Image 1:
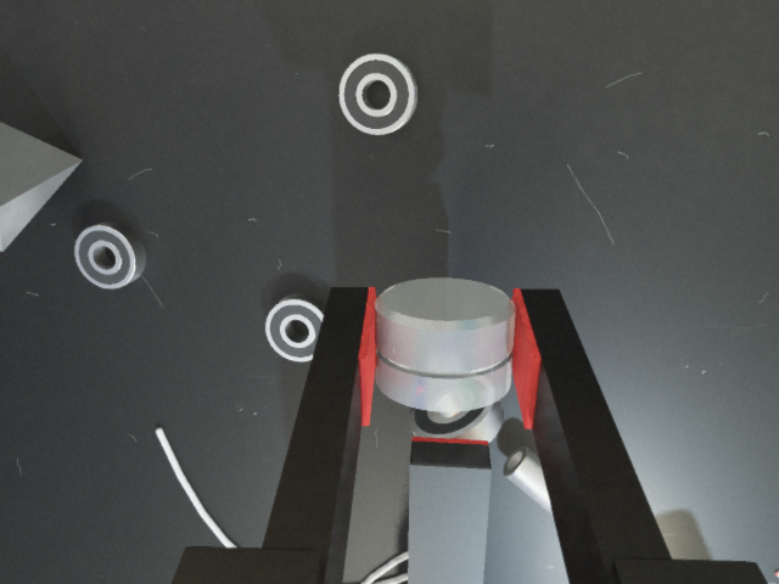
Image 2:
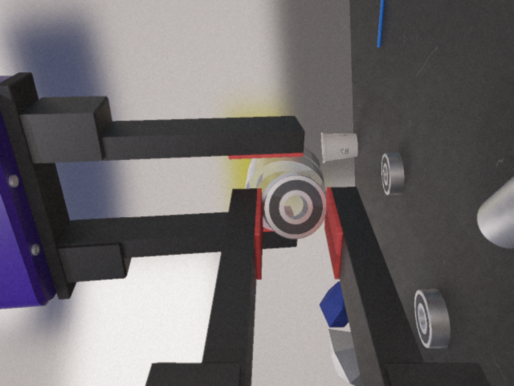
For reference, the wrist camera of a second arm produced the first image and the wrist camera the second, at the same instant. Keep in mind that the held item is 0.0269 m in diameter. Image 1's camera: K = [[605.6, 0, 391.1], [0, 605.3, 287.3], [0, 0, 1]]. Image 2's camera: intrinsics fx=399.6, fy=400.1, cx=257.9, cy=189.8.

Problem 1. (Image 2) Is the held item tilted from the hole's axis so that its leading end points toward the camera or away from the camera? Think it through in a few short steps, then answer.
Leading end at (291, 204)
10 mm back along its center line: (297, 207)
If it were straight, that would be at (292, 217)
The difference has a component of 8.0 px toward the camera
At about 2.07 px/mm, that's 8.0 / 2.07 = 3.9 mm
Its back end leans asin(3.9 / 10) = 23° that way, so its leading end points away from the camera
=> Away

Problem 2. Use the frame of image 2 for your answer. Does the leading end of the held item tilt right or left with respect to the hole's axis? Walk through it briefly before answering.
Leading end at (291, 204)
10 mm back along its center line: (297, 207)
If it were straight, that would be at (292, 217)
The difference has a component of 5.1 px right
At about 2.44 px/mm, that's 5.1 / 2.44 = 2.1 mm
Its back end leans asin(2.1 / 10) = 12° that way, so its leading end points left
=> Left

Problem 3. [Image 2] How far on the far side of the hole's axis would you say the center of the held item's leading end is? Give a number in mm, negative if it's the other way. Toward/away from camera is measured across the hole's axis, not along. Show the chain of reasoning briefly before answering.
Image 2: leading end at (291, 204), hole at (285, 198)
Image 1: leading end at (450, 404), hole at (442, 377)
Let g be the gap along the axis, d the offset away from image 2's camera, and s the offset to the right in image 2
s ≈ 2.9 mm
In image 2 it looks 2.8 mm out along the axis: 0.5 g + 0.87 d - 0.01 s = 2.8
In image 1 it looks 7.7 mm out along the axis: 0.89 g - 0.01 d - 0.46 s = 7.7
Solving: g = 10.1 mm, d = -2.6 mm
=> -2.6

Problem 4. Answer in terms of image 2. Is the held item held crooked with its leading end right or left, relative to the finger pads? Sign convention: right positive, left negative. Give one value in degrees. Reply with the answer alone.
-10
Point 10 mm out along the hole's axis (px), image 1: (441, 408)
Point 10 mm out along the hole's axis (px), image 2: (285, 209)
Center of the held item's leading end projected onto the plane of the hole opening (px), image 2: (291, 193)
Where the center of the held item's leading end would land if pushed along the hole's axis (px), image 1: (451, 373)

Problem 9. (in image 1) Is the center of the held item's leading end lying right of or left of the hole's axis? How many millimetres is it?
Right, 2.5 mm

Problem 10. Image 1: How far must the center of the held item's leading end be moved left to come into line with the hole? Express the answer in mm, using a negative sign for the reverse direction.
2.5
